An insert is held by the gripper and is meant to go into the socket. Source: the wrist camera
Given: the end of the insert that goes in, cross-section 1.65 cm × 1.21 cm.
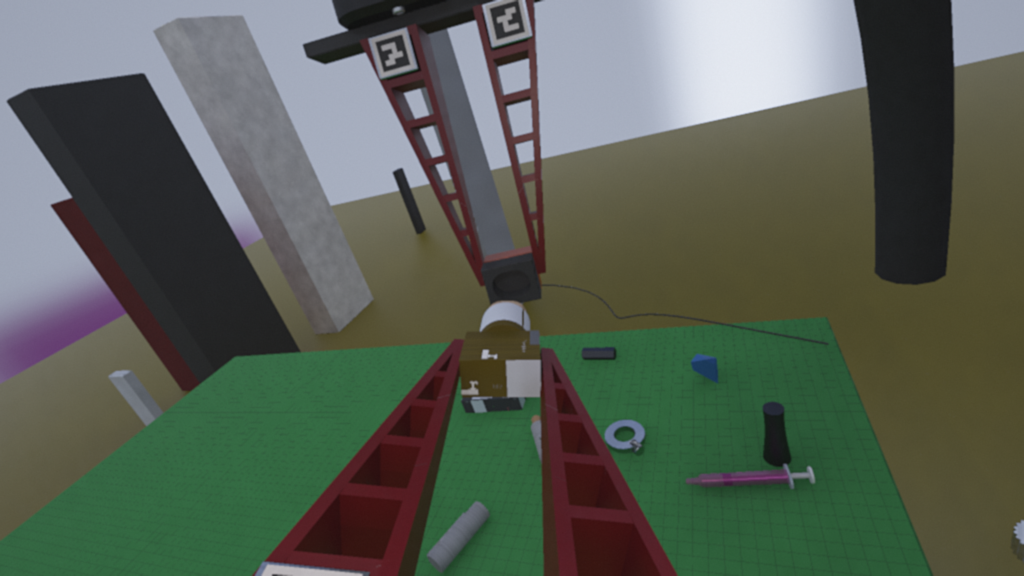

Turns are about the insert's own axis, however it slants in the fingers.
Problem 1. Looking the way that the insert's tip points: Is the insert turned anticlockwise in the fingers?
yes
